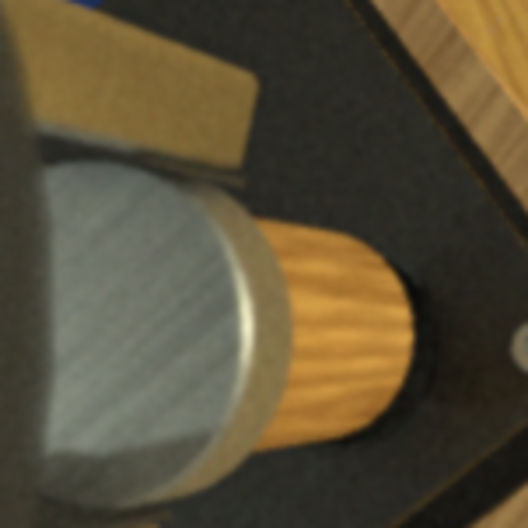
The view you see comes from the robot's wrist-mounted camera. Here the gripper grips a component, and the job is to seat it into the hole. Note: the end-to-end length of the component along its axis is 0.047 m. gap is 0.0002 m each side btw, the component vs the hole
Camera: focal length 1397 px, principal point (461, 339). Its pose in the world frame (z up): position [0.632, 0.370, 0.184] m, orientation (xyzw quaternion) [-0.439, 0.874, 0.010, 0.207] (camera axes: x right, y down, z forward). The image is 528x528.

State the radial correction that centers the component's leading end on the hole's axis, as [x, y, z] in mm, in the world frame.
[1.5, 1.6, 0.0]
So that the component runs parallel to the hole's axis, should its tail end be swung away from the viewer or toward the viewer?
away
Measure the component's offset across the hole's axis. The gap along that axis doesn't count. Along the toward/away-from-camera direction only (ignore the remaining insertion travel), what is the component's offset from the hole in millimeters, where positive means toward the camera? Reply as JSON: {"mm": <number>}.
{"mm": 2.1}
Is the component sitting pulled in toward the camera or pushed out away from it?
Pulled in toward the camera, 2.1 mm.
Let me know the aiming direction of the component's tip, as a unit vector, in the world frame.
[0.17, -0.05, -0.98]
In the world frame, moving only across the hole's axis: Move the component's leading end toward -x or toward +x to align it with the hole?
+x
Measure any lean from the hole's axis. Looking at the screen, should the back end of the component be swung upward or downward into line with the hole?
upward
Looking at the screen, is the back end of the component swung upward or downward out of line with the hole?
downward
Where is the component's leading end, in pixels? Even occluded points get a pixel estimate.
(322, 334)
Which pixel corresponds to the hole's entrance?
(339, 346)
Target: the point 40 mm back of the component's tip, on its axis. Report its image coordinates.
(133, 333)
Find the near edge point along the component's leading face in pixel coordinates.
(397, 360)
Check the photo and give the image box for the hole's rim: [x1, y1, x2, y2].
[253, 250, 430, 444]
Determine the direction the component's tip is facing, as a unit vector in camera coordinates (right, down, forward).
[0.31, 0.00, 0.95]
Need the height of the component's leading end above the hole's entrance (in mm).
8.8 mm
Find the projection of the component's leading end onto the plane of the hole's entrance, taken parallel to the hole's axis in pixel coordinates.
(356, 347)
